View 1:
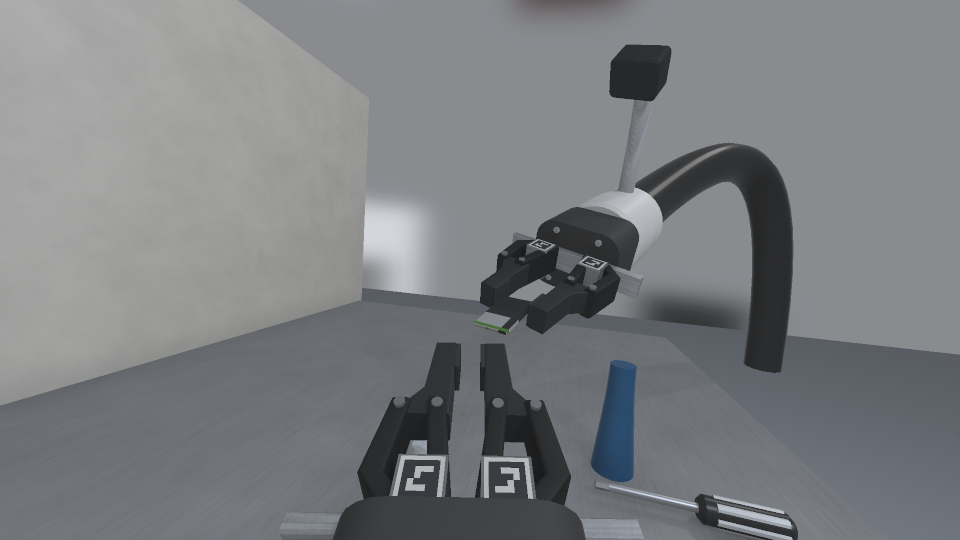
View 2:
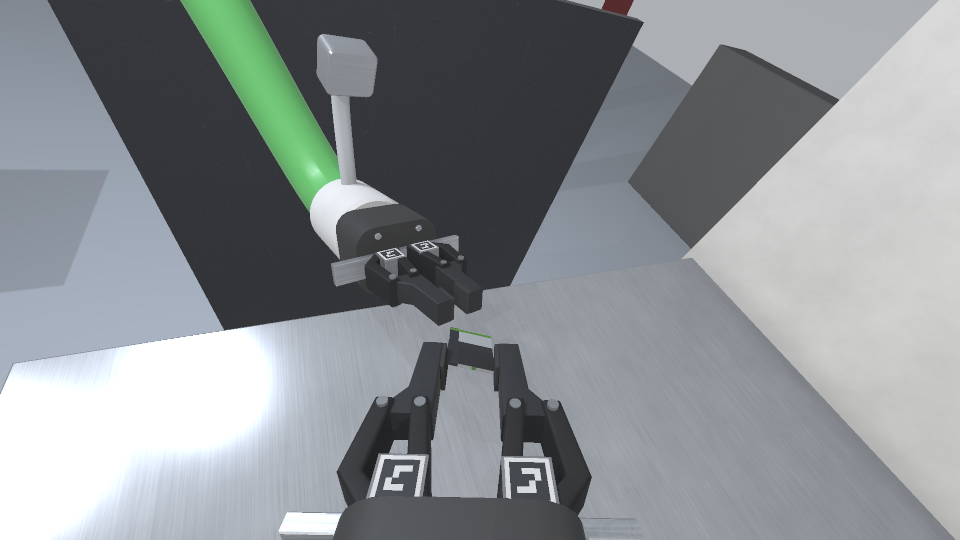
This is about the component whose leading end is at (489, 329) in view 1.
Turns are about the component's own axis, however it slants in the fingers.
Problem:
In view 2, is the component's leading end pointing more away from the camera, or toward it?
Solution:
away
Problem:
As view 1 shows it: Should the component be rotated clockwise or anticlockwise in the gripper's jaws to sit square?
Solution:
clockwise
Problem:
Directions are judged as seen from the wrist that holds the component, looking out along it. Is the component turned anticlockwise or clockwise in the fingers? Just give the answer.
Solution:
clockwise
